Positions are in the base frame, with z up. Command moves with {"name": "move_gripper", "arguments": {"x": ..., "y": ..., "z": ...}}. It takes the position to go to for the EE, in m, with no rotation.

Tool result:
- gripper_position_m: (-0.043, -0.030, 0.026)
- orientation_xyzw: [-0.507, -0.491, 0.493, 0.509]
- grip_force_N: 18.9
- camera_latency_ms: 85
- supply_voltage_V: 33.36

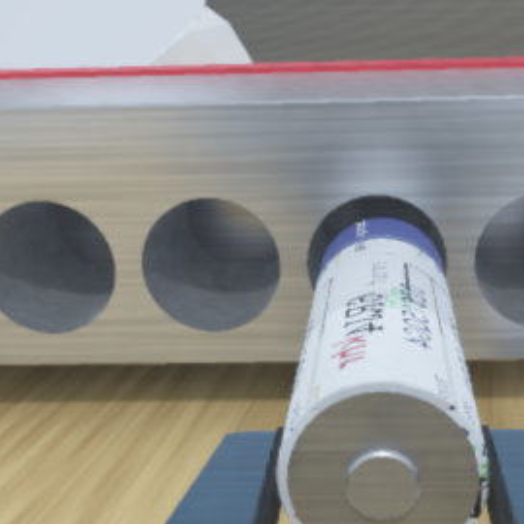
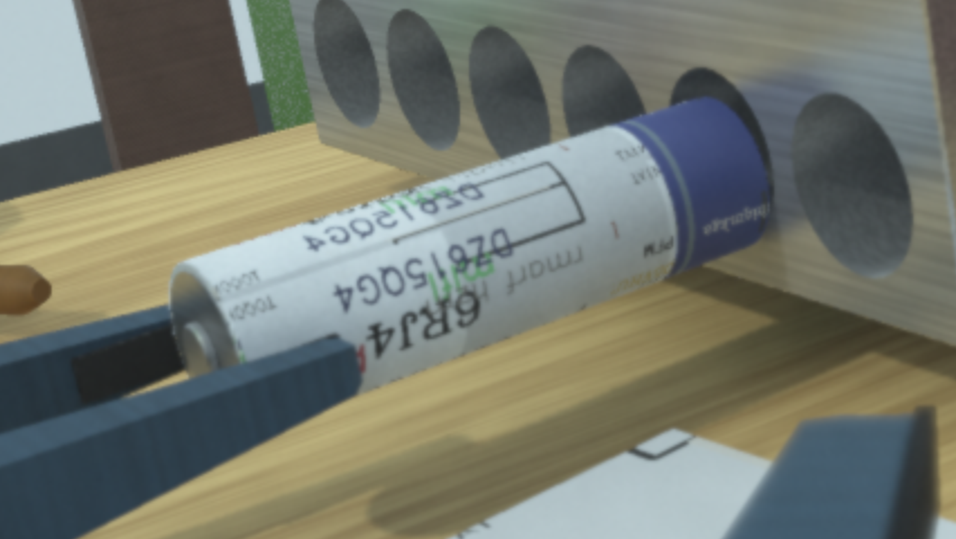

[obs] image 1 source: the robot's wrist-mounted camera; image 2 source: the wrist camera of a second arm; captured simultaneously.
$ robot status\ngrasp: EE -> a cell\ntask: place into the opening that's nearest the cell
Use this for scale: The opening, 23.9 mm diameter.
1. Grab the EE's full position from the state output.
(-0.043, -0.030, 0.026)
